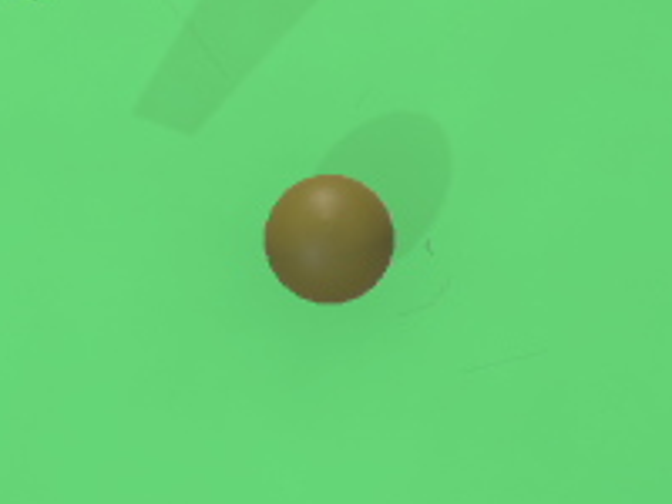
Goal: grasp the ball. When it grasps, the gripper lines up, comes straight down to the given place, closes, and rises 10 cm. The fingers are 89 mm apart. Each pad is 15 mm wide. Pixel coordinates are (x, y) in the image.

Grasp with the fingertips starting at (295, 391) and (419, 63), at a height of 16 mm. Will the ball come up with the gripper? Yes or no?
Yes
